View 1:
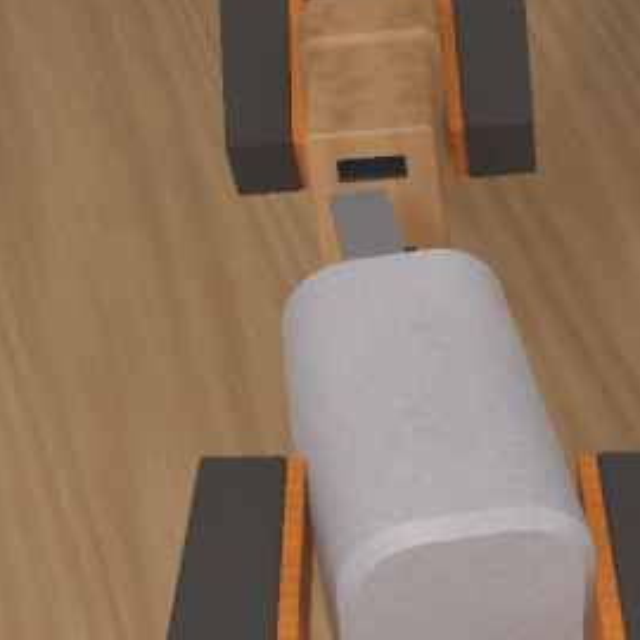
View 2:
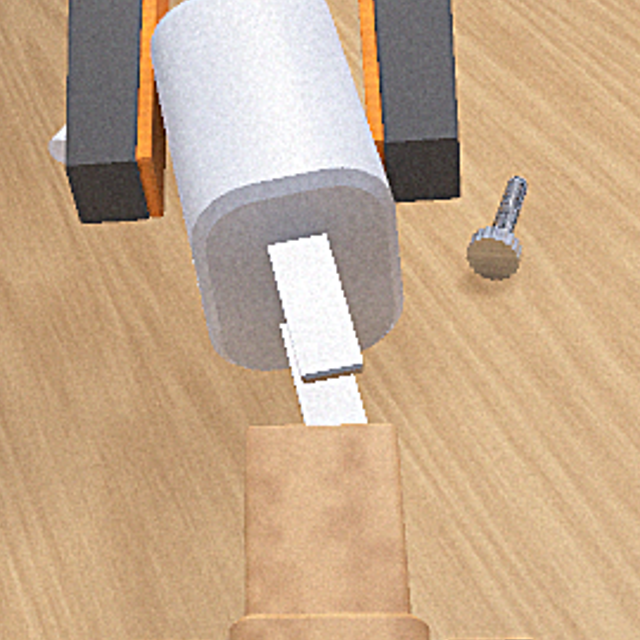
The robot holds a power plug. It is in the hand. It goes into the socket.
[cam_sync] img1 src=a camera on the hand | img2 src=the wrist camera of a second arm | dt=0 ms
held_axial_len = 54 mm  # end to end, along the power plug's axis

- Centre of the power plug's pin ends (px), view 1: (359, 238)
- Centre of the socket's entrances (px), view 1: (378, 215)
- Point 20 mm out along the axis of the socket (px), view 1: (378, 323)
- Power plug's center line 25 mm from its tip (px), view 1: (404, 401)
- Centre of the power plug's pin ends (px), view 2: (338, 416)
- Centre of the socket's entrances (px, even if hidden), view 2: (322, 483)
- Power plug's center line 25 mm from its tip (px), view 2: (291, 242)
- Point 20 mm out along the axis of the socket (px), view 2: (315, 317)
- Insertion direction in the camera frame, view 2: [-0.04, 0.74, -0.68]
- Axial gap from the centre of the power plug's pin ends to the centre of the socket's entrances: 6.7 mm
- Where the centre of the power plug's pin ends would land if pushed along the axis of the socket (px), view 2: (341, 474)
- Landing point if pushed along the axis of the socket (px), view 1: (359, 204)
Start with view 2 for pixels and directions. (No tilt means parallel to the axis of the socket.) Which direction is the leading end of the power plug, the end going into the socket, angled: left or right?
right
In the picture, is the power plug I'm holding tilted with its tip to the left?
No
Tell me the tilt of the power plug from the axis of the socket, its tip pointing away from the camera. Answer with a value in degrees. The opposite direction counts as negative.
-7
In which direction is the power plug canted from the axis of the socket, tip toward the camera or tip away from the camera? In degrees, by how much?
Toward, 7°
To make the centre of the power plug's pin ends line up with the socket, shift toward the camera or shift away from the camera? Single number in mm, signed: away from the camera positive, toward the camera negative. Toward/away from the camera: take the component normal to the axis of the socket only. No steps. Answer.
+1.6
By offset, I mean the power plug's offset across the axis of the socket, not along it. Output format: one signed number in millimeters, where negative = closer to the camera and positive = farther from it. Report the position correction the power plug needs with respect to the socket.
1.6
